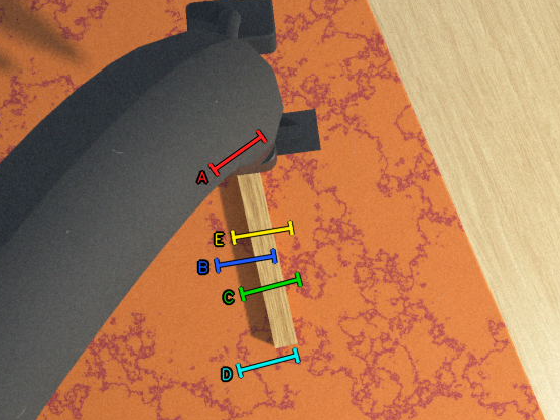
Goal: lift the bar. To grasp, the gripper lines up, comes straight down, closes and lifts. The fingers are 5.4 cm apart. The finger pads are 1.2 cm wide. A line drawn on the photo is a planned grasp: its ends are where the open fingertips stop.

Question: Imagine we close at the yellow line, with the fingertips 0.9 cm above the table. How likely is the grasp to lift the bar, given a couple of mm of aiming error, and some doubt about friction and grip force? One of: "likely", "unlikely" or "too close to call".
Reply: likely
